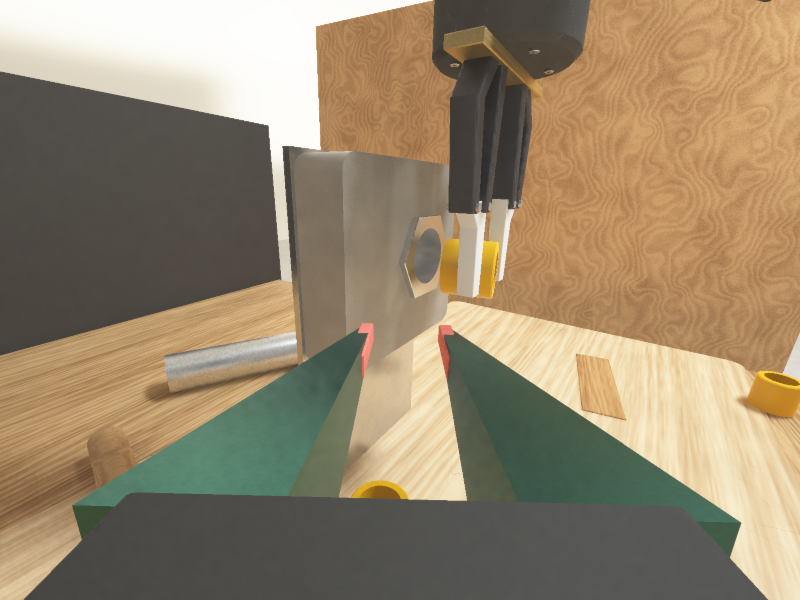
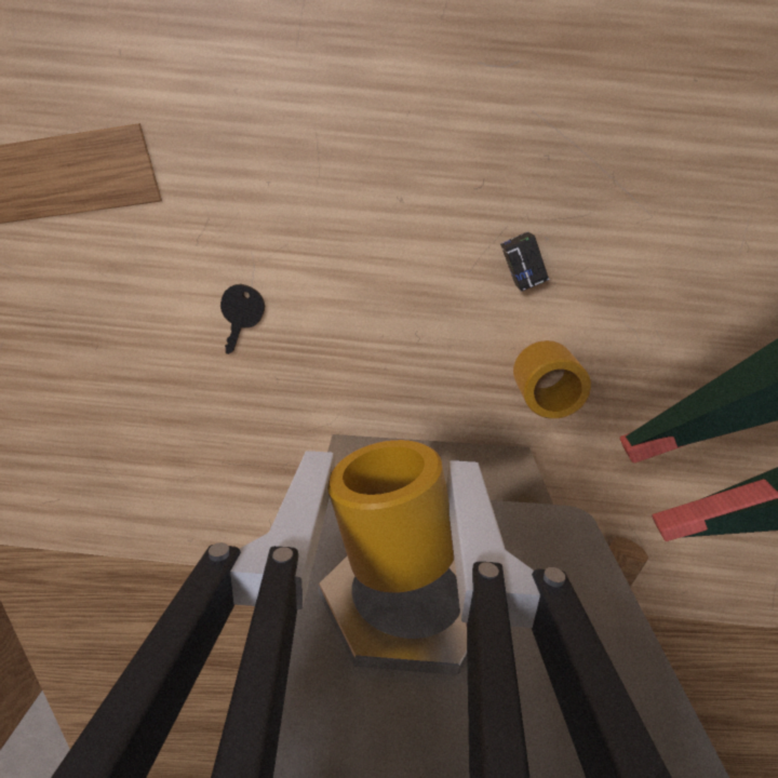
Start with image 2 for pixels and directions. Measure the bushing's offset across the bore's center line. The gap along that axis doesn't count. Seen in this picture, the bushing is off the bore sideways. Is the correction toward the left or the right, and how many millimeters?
Toward the right, 2.6 mm
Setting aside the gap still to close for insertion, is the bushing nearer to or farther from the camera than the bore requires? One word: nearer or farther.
farther
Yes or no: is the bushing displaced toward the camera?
No
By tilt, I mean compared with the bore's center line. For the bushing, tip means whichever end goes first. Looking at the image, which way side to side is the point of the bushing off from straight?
Right
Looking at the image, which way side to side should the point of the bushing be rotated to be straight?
Left
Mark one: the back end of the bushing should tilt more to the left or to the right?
right
